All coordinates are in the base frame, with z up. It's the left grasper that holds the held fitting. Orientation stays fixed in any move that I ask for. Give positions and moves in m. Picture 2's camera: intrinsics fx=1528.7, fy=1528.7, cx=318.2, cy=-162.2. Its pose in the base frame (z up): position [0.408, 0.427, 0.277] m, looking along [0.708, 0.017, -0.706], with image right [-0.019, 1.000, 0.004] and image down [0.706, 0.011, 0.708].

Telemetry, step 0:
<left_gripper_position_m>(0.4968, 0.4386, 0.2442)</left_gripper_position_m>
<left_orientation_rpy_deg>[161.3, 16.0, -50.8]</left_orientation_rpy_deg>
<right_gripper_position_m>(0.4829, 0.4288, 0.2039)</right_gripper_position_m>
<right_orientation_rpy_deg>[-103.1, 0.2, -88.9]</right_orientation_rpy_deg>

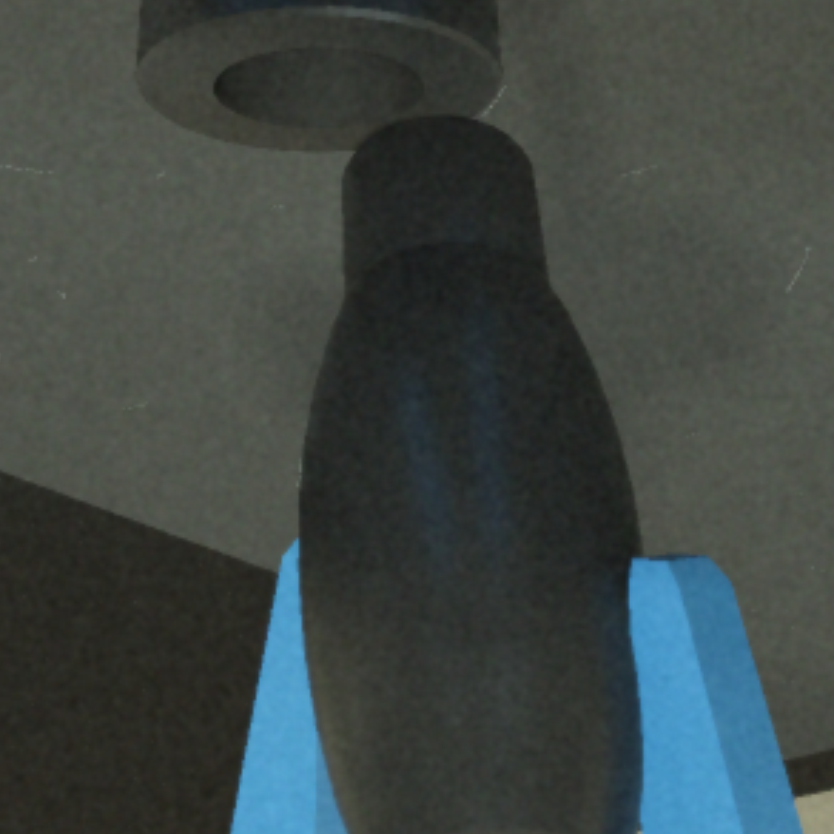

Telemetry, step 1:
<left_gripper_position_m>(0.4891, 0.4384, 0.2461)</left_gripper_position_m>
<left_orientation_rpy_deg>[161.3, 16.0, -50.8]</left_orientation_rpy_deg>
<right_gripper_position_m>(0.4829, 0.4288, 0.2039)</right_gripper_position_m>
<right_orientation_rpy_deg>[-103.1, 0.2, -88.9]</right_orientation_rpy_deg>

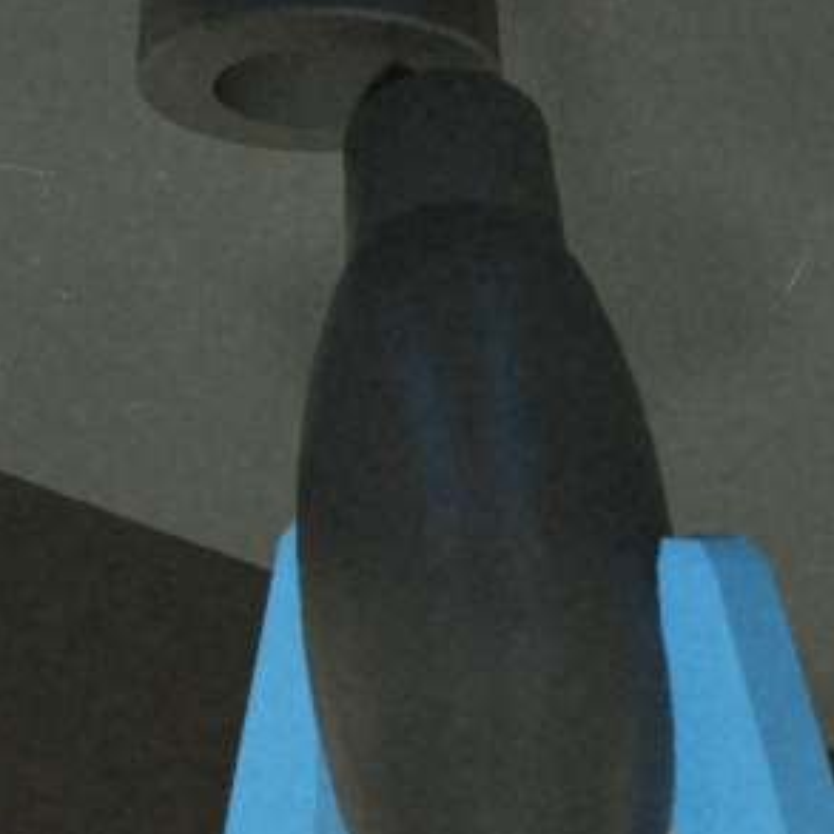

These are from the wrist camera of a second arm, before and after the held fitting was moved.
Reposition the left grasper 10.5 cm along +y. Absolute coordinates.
(0.4891, 0.5434, 0.2461)
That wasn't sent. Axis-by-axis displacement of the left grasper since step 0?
(-0.0077, -0.0002, 0.0019)
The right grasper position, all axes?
(0.4829, 0.4288, 0.2039)
